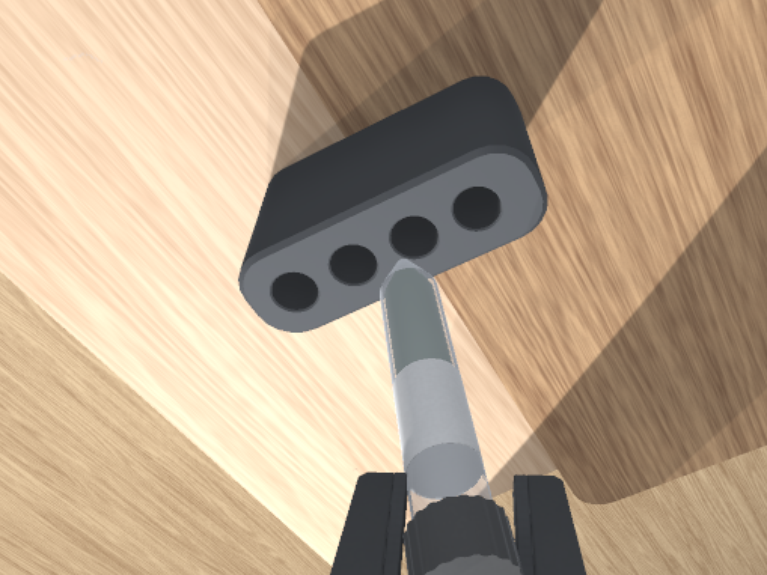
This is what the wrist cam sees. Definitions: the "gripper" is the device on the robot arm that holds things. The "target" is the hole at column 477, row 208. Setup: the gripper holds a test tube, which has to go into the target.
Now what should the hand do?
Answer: Tilt the test tube's back end 6° to the left, pivoting on its tip. Move the test tube 19 mm to the right and 8 mm away from the viewer. Then guide it straight in.
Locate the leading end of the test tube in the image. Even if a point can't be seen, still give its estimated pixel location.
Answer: (403, 264)
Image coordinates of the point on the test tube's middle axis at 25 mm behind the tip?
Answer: (416, 331)
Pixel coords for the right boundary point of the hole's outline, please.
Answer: (501, 207)
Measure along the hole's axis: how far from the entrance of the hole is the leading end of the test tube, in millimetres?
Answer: 38 mm
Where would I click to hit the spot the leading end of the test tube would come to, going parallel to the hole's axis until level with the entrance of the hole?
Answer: (404, 187)
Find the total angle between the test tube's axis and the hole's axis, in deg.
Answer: 6°
